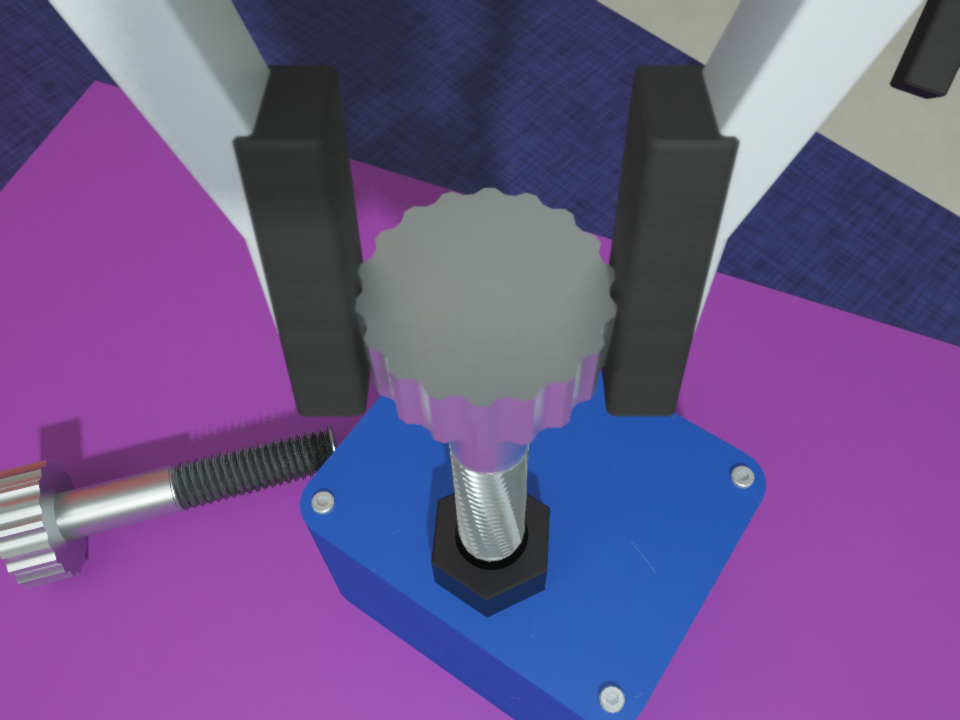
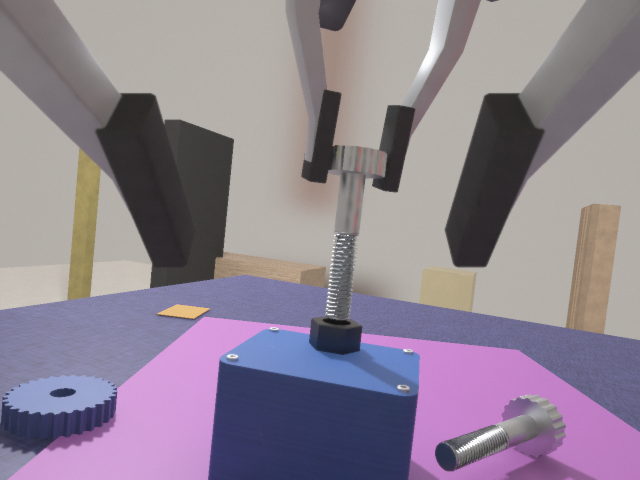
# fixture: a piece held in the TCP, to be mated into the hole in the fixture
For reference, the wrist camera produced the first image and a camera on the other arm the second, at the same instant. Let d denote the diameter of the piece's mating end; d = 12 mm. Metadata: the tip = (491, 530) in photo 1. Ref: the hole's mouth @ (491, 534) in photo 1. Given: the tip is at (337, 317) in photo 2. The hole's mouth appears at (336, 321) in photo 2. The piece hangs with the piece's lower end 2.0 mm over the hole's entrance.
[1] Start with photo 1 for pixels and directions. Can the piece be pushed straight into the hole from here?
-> Yes. It's lined up and straight, so slide it straight in.
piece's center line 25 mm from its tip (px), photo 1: (490, 476)
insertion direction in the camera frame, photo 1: [0.01, 0.50, 0.87]
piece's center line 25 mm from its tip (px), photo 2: (343, 264)
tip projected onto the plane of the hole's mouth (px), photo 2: (336, 321)
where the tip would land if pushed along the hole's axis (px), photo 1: (491, 534)
